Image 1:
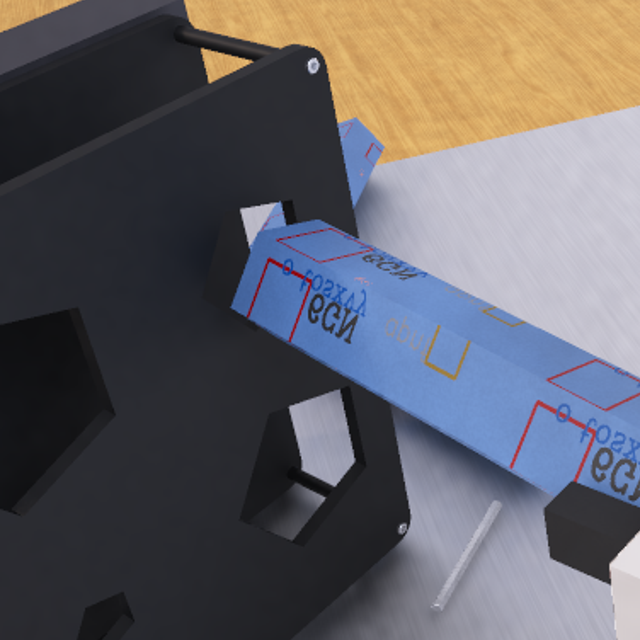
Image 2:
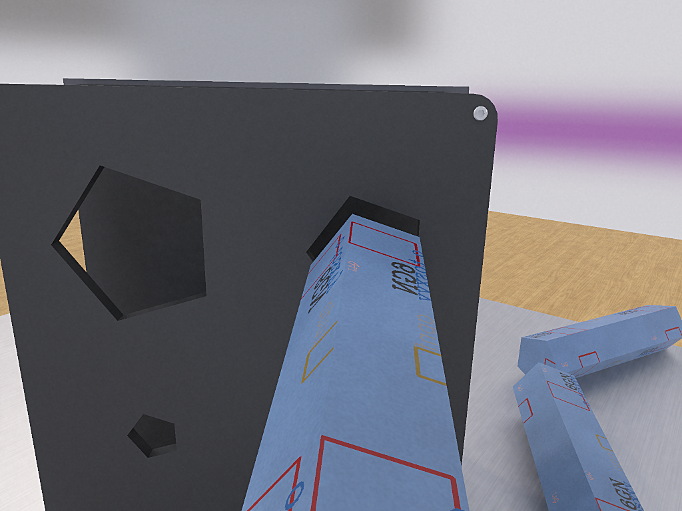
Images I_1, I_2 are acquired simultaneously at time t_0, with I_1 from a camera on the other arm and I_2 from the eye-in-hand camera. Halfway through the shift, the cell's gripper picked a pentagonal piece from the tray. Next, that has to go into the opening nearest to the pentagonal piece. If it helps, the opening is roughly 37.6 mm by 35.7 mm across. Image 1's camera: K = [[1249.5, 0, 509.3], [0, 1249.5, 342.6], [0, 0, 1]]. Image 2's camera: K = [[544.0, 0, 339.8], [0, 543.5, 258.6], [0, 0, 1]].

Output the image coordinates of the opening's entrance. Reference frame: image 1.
(257, 263)

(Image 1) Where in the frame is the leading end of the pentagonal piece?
(282, 276)

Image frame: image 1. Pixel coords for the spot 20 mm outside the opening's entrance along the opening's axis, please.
(309, 282)

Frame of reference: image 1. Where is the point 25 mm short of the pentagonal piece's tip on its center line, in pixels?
(349, 311)

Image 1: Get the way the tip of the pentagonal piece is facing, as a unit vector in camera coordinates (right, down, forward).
[-0.77, -0.39, 0.50]

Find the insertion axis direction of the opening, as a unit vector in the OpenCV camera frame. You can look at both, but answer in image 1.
[-0.78, -0.29, 0.55]

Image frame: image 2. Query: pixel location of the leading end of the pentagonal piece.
(369, 267)

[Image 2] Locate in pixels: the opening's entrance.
(367, 253)

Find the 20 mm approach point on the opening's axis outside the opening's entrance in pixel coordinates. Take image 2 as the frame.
(368, 274)

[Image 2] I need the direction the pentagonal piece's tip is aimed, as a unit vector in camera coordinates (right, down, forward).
[0.07, -0.40, 0.91]

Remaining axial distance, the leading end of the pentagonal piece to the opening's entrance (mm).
8.9 mm

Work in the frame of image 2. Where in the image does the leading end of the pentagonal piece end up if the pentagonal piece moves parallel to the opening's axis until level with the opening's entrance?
(368, 258)

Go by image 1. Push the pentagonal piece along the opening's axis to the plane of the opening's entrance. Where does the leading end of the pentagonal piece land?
(260, 267)

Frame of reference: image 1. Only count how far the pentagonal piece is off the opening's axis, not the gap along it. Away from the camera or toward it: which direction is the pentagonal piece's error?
Away from the camera.

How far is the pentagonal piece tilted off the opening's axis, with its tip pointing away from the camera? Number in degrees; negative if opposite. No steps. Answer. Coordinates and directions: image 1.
-3

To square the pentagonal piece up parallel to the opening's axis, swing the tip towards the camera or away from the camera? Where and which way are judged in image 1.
Away

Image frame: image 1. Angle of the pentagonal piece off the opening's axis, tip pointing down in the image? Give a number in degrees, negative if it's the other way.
-6

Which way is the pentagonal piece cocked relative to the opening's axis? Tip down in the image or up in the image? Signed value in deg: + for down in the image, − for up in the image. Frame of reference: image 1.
-6
